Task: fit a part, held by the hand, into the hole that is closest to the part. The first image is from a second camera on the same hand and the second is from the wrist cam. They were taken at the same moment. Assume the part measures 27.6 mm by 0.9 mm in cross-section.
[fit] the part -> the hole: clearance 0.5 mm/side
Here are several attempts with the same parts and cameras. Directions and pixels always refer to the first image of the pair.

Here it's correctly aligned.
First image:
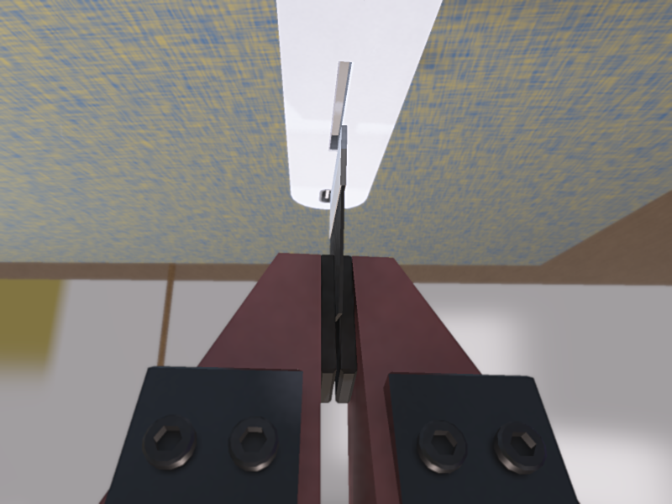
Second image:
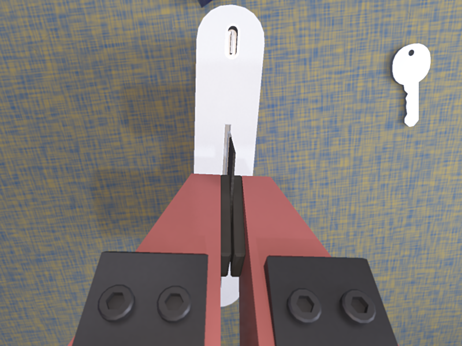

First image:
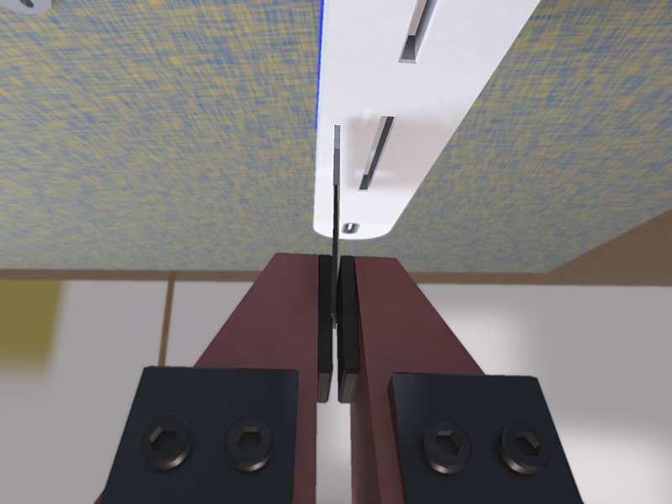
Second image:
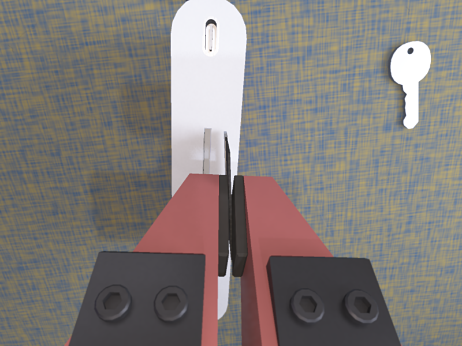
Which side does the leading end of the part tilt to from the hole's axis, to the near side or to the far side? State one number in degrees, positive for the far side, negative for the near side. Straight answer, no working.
0
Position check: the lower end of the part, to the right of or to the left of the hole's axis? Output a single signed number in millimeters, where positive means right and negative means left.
-6.7
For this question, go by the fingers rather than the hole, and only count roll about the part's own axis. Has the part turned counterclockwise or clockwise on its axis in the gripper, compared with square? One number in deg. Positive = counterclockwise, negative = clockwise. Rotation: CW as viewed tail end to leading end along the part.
+5
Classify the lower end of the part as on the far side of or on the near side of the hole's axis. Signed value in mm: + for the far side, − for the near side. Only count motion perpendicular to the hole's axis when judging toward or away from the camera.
-0.5

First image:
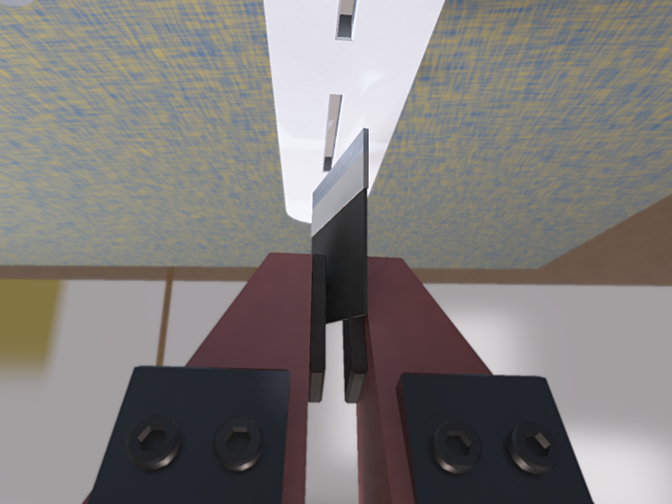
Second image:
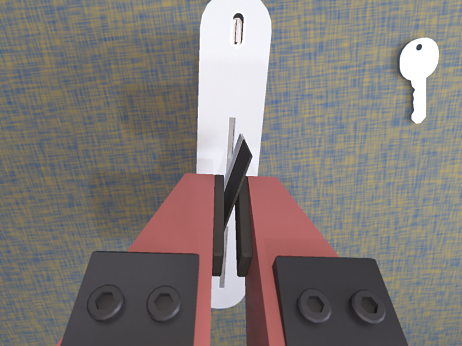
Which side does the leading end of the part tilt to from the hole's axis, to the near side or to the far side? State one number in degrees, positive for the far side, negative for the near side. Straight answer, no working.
0
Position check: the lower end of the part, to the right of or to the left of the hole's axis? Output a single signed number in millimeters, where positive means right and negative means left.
+1.1
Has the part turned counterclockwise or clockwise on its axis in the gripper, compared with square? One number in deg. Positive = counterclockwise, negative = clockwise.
-16
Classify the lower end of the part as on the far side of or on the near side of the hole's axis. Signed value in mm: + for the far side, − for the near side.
-2.8

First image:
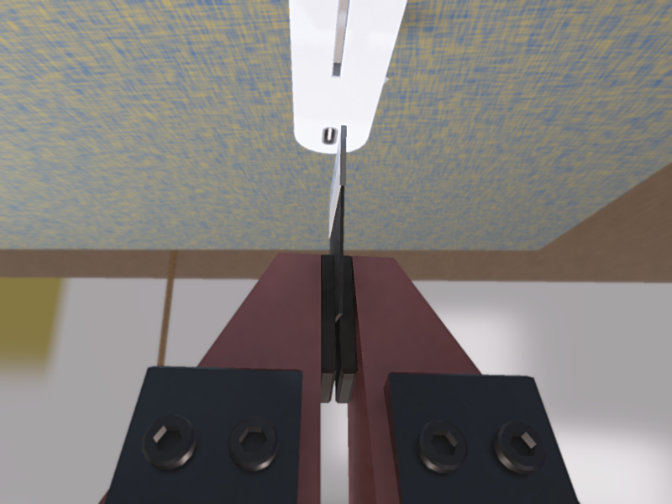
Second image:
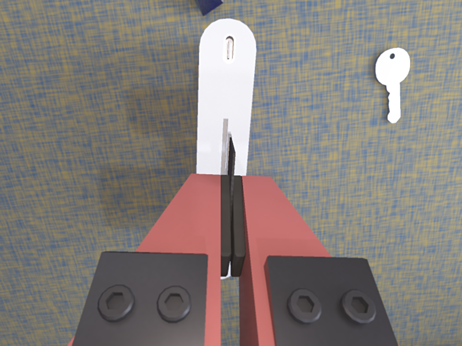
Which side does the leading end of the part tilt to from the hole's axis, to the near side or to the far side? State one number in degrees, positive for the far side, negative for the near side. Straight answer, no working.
0
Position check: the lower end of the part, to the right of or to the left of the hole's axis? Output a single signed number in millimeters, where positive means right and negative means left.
-0.3
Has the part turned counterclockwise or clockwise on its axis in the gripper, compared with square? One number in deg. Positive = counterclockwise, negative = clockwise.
0
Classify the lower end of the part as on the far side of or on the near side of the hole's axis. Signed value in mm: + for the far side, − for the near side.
+0.2

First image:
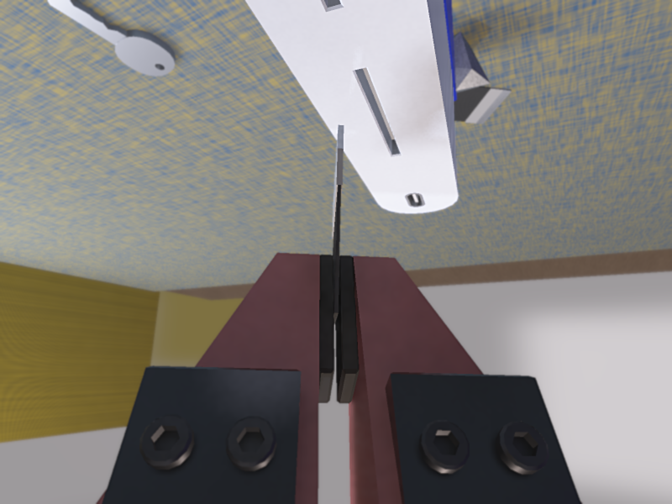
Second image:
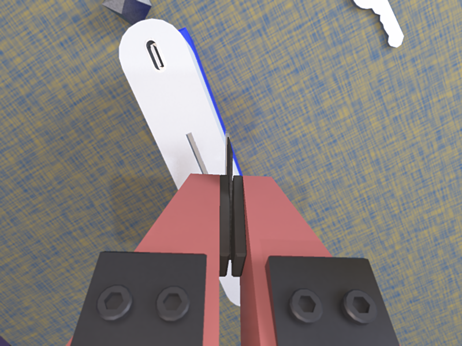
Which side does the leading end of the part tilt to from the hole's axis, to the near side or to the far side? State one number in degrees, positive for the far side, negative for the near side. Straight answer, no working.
0
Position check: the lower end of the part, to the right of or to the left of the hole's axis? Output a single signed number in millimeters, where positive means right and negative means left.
-8.0
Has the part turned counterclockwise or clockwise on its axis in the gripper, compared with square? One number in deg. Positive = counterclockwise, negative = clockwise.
+2
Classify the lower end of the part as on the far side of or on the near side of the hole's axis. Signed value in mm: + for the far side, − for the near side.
+1.5
